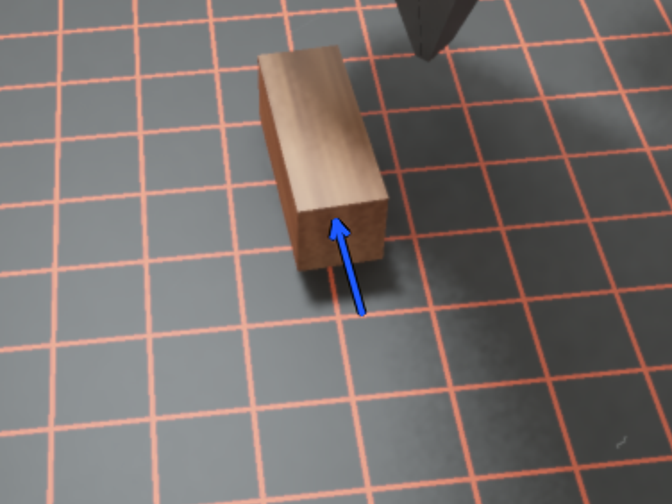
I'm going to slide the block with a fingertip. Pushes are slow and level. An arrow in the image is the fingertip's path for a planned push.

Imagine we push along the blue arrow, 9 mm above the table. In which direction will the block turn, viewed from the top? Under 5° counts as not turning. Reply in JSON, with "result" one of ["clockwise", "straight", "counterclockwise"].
{"result": "straight"}
